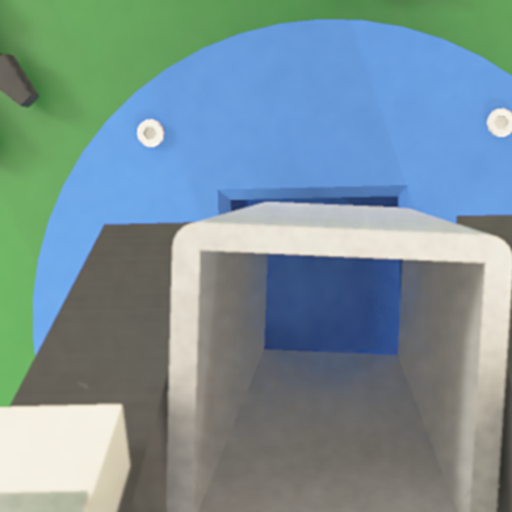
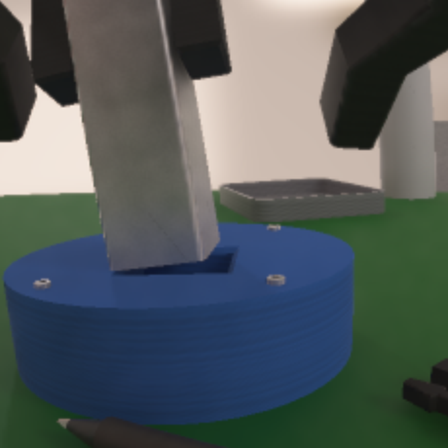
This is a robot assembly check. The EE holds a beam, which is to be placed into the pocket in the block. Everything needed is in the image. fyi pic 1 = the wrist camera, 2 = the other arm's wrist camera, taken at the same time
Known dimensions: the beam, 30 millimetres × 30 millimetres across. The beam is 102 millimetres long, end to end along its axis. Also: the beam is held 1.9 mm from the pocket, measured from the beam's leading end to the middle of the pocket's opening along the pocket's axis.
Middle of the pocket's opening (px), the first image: (314, 283)
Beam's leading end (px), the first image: (333, 285)
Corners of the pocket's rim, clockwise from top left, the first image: (228, 199), (397, 196), (400, 366), (234, 366)
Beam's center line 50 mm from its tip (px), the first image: (334, 320)
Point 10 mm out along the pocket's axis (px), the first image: (307, 288)
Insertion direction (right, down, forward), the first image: [0.11, -0.13, 0.99]
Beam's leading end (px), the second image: (167, 254)
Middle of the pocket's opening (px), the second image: (179, 259)
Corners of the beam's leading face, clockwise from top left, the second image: (108, 271), (137, 249), (221, 238), (204, 260)
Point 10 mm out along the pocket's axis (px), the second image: (177, 229)
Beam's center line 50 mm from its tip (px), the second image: (140, 98)
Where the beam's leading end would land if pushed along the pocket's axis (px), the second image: (168, 260)
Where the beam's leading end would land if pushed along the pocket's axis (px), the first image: (334, 284)

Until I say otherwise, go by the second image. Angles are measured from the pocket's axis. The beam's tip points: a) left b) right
b

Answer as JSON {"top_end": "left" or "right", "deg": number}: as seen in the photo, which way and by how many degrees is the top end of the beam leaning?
{"top_end": "left", "deg": 6.0}

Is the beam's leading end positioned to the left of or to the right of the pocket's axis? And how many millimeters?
Left, 4 mm

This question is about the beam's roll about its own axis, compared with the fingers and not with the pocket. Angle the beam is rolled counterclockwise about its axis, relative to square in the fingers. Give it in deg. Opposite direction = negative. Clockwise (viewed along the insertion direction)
-3.9

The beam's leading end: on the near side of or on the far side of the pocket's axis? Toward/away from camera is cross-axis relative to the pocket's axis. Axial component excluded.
Far side

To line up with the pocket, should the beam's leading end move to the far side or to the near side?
Near side

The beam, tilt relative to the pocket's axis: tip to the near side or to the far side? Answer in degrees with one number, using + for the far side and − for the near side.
-1.1

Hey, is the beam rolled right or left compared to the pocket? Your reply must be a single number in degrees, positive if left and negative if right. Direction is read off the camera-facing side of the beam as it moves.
3.9

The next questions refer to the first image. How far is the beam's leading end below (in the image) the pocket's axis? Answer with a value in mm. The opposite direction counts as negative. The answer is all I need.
0

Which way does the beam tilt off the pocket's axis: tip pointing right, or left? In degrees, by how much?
Left, 6.1°

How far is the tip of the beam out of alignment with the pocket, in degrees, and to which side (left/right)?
6.1 degrees, left
